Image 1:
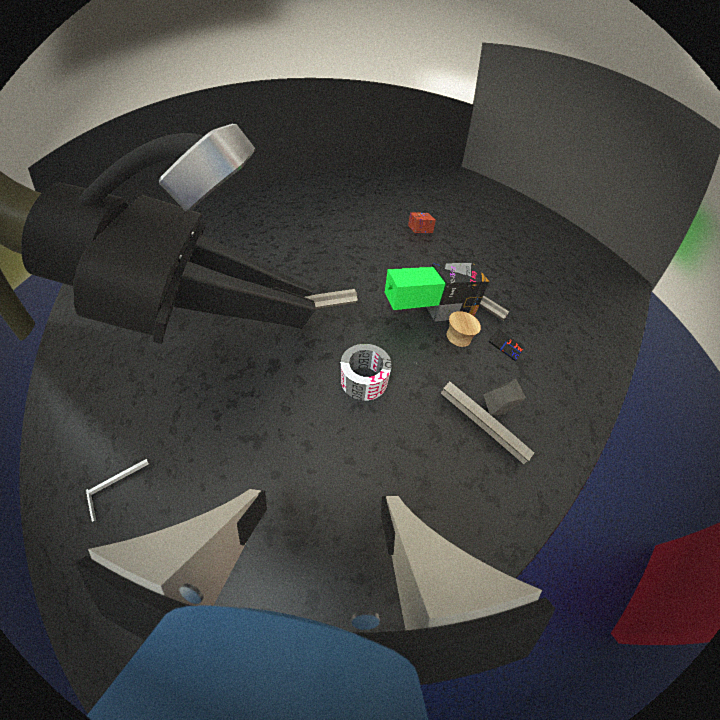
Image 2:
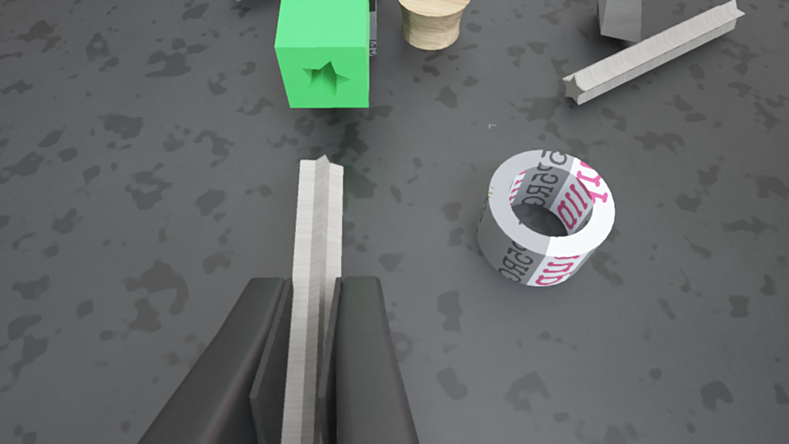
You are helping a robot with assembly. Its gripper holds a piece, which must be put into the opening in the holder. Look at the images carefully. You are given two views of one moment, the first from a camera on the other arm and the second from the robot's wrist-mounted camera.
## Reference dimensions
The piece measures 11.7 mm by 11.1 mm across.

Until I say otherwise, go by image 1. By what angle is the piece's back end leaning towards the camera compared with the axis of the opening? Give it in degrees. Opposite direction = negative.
0
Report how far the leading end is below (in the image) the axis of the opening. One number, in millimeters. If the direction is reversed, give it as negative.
+2.1
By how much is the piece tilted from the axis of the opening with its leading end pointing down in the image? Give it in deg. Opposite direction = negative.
-1
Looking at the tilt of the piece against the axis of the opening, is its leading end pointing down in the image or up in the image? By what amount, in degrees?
1 degree up
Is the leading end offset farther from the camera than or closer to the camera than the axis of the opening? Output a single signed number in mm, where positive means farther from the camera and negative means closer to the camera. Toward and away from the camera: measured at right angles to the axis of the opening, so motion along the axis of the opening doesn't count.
+1.8
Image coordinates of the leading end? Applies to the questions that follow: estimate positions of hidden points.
(356, 295)
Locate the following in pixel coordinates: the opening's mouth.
(390, 289)
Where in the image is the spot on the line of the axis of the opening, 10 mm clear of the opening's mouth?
(379, 290)
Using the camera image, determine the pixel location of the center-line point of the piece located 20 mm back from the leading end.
(332, 299)
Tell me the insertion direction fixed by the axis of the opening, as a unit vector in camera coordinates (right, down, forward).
[0.97, -0.16, 0.19]
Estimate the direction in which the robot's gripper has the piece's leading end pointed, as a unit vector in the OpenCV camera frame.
[0.97, -0.18, 0.18]
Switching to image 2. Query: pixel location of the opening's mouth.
(325, 79)
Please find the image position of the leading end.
(320, 166)
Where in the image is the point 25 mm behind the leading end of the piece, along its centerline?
(317, 248)
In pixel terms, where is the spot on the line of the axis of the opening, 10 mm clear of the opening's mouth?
(323, 104)
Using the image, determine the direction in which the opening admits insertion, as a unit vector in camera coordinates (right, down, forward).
[-0.02, -0.88, 0.48]
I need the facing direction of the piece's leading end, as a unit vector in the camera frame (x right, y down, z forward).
[-0.03, -0.88, 0.47]
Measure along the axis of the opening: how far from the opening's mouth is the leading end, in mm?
30.0 mm
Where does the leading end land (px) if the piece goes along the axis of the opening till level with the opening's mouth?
(326, 86)
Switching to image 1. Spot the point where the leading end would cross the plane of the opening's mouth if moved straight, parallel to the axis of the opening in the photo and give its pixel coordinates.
(390, 292)
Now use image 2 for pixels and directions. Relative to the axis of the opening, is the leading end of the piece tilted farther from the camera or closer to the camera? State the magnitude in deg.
1 degree closer
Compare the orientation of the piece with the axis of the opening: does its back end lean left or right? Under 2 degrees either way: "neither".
neither
